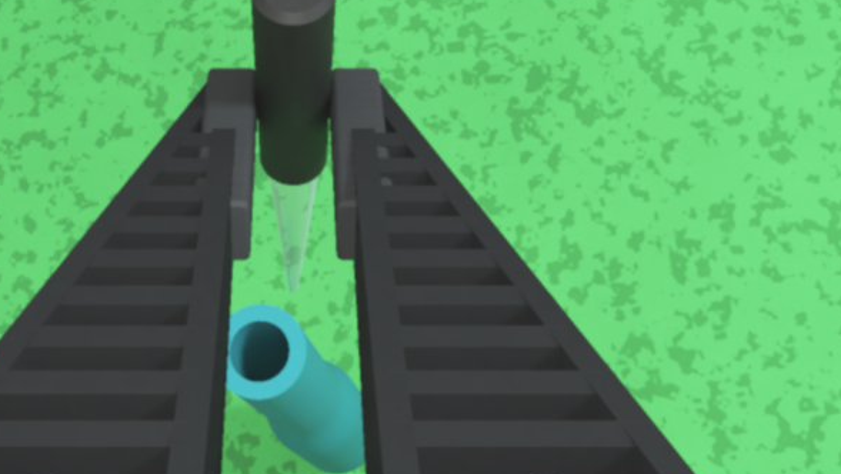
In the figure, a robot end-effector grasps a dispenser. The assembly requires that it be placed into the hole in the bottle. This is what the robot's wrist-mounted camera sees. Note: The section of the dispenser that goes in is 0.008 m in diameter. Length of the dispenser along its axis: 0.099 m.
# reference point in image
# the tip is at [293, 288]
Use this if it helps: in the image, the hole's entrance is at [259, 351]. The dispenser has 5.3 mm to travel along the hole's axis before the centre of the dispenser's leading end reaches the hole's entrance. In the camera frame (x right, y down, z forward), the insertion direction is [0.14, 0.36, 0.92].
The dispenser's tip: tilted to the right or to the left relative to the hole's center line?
Left
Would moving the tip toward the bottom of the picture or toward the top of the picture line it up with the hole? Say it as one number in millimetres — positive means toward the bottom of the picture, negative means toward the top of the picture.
10.3
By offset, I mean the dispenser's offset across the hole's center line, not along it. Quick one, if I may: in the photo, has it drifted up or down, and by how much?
Up, 10.3 mm
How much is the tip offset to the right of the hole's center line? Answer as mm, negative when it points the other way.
7.1
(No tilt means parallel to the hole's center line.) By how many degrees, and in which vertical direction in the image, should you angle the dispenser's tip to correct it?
7° up
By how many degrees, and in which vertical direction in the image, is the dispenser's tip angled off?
7° down
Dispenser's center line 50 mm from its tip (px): [293, 171]
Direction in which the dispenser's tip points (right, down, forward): [0.00, 0.48, 0.88]
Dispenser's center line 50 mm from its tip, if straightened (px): [243, 212]
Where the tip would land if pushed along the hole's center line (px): [297, 295]
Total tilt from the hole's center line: 11°
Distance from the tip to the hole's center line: 12.5 mm
